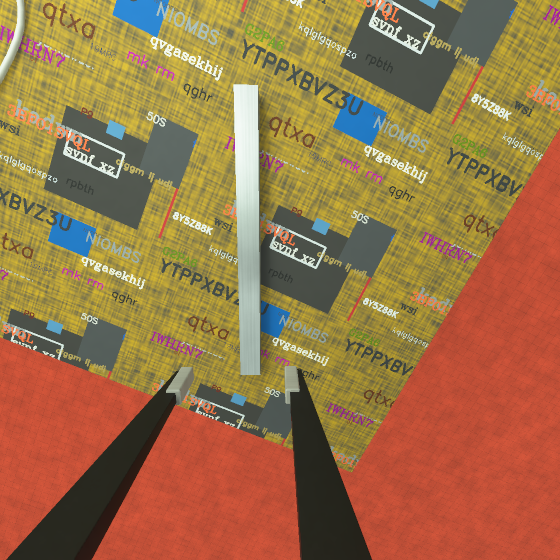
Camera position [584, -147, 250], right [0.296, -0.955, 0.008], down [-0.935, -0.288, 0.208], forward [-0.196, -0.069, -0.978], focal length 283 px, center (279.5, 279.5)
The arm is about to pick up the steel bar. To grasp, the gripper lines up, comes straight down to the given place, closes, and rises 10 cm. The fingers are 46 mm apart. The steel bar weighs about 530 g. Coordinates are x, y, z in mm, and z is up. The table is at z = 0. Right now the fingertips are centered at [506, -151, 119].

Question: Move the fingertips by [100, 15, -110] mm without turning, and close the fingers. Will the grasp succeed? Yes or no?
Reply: No
